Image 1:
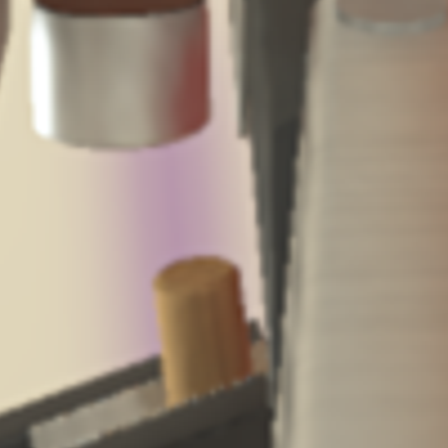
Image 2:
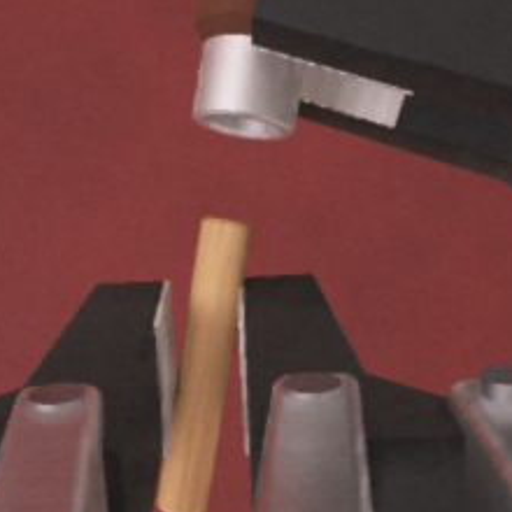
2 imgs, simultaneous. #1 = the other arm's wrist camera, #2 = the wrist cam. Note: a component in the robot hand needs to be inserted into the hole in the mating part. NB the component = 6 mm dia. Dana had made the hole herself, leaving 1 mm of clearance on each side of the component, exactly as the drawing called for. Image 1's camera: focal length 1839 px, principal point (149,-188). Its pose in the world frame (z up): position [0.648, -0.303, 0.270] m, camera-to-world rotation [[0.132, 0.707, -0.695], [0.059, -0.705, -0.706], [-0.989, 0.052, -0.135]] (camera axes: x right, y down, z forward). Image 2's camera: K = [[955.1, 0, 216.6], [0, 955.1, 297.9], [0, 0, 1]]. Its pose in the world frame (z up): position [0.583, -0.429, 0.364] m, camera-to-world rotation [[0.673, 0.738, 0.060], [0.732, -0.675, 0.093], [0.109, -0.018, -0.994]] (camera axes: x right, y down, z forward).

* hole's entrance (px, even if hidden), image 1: (123,124)
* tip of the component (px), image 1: (195,270)
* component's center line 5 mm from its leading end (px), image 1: (204,340)
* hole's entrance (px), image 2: (242,127)
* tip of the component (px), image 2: (227,220)
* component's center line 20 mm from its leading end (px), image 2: (200,386)
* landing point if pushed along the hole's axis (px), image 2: (241,135)
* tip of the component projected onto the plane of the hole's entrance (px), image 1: (191,122)
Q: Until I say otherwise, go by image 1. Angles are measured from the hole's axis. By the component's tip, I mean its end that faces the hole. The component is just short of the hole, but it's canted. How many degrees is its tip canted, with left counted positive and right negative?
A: +6°
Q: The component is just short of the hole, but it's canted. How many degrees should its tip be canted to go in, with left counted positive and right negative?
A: -6°
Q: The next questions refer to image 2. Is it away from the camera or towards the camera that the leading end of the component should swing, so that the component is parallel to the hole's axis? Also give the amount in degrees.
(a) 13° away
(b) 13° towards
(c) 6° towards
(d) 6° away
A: d
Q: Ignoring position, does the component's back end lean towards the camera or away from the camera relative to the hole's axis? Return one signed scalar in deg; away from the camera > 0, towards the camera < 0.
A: 6
